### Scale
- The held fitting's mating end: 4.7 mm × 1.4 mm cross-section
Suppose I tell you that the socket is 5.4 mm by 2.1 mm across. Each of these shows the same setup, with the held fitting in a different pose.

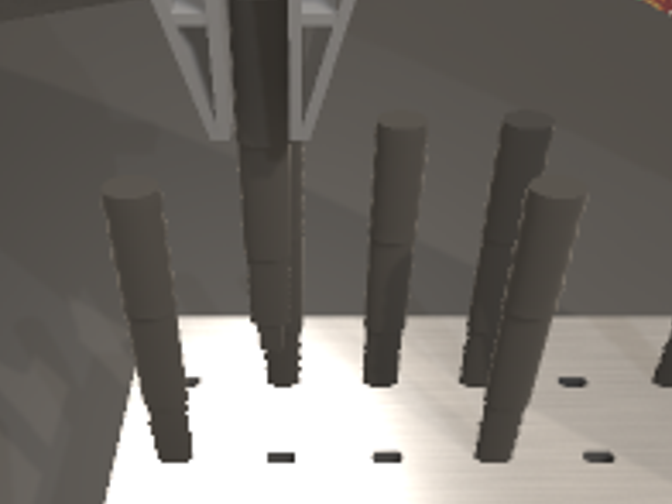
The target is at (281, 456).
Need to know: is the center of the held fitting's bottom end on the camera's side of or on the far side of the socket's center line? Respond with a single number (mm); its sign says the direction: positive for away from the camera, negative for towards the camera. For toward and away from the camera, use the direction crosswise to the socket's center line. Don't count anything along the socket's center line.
11.7
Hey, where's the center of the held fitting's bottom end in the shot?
(271, 348)
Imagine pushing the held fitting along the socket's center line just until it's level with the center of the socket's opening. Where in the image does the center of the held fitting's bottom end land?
(273, 403)

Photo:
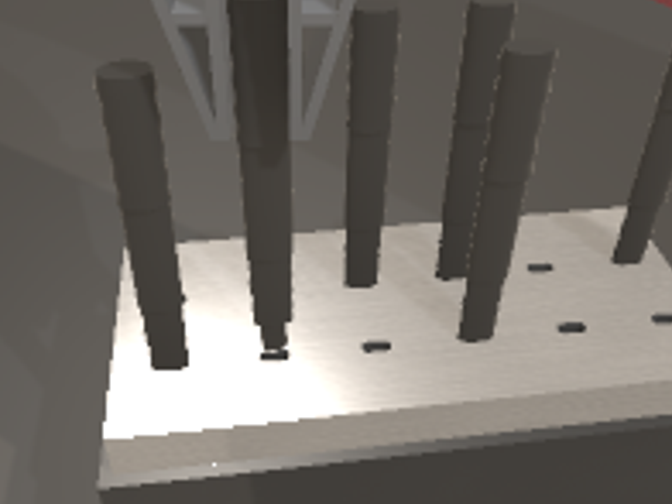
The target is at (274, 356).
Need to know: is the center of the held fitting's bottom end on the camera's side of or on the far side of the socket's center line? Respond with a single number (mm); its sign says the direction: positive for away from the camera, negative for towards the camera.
-1.3
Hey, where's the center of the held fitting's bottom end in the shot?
(274, 347)
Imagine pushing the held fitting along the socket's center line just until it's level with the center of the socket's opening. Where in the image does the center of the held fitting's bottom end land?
(275, 361)

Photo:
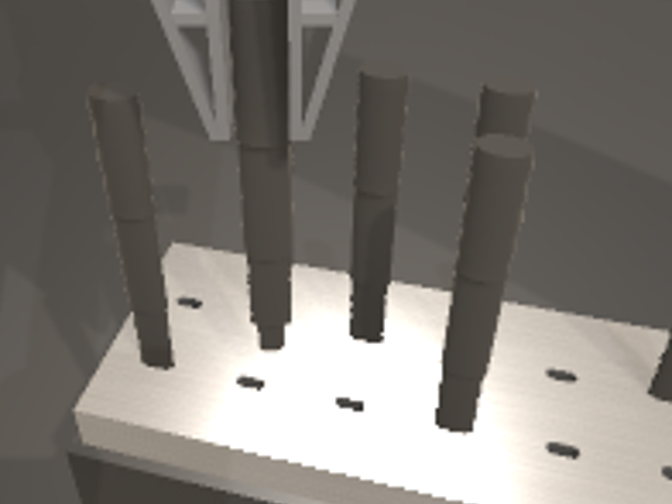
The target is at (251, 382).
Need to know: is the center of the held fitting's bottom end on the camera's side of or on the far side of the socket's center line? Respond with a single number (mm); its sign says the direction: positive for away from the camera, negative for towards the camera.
-1.7
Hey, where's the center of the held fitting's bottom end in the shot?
(271, 348)
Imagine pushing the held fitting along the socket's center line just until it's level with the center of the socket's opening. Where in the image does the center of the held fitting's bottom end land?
(273, 388)
